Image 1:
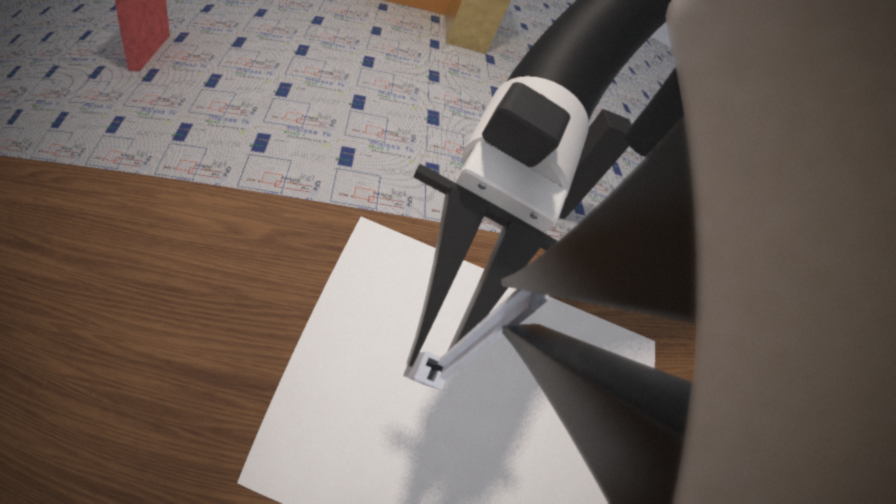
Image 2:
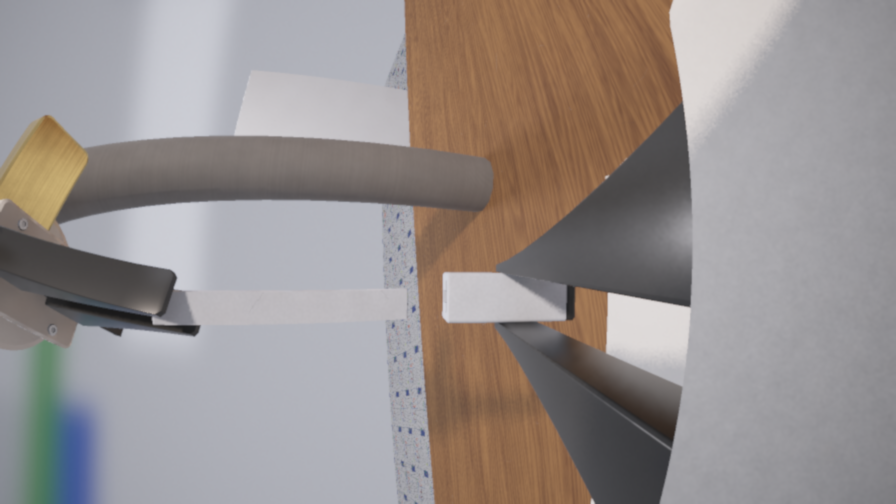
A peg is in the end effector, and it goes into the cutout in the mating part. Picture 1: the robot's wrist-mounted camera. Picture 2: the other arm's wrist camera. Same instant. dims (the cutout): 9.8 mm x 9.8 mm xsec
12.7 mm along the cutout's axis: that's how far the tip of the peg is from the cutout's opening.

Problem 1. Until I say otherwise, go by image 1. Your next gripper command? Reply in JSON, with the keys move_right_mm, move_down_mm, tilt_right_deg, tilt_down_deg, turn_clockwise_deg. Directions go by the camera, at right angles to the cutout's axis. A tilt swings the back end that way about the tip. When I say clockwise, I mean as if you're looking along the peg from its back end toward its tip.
{"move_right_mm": -2.0, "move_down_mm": 0.2, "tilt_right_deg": -9, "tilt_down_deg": 18, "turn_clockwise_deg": -5}
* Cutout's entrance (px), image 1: (434, 370)
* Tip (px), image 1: (444, 370)
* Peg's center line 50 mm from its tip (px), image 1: (501, 326)
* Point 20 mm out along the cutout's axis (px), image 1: (444, 371)
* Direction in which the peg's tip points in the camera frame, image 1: [-0.37, 0.54, 0.75]
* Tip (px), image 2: (402, 302)
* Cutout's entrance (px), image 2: (445, 296)
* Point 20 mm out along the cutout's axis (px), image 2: (378, 295)
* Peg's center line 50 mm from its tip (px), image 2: (229, 305)
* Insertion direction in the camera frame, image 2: [0.99, 0.02, 0.10]
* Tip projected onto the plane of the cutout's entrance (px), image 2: (445, 302)
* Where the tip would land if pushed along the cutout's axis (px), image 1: (438, 370)
